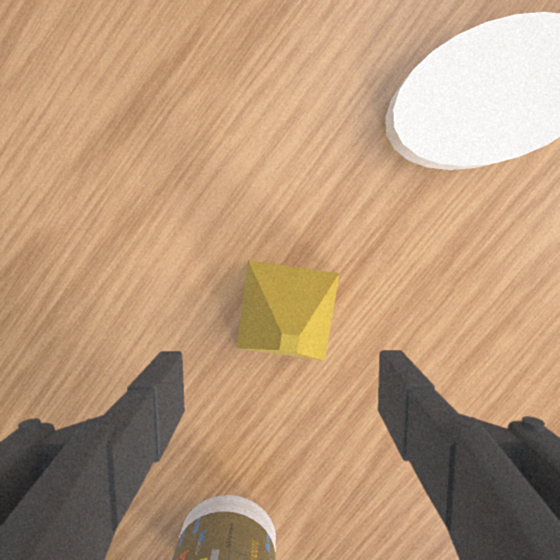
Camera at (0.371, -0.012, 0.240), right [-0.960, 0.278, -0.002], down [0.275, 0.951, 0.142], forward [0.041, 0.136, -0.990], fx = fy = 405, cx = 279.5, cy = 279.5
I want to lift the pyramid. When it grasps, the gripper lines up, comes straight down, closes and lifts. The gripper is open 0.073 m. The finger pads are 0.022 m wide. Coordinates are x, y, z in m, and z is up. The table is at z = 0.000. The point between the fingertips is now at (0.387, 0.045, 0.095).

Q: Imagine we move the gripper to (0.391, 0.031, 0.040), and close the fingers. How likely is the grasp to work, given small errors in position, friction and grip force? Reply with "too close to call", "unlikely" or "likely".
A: likely
